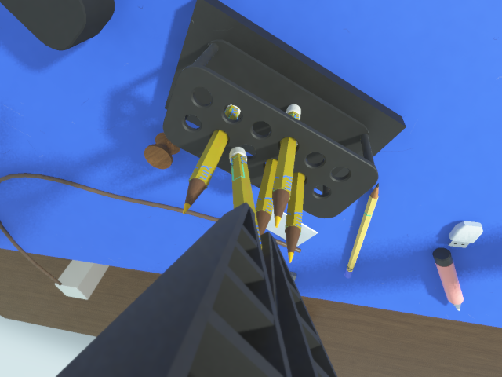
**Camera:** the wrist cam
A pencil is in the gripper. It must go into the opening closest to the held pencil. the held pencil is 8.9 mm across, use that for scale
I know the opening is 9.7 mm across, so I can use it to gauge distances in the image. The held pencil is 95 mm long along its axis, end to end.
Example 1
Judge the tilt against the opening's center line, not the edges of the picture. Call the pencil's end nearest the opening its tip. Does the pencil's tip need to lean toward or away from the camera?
It needs to lean toward the camera.

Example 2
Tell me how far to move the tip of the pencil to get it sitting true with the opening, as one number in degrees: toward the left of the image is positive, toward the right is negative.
-10°

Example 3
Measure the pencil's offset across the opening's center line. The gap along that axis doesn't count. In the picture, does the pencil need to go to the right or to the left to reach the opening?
It needs to go to the right.

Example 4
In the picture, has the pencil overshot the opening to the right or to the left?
It has overshot to the left.

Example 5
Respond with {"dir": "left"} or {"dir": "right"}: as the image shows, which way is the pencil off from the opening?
{"dir": "left"}

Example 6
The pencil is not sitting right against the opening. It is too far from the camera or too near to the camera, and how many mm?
Too near to the camera, by 1.0 mm.

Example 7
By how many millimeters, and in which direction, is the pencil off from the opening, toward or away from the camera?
1.0 mm toward the camera
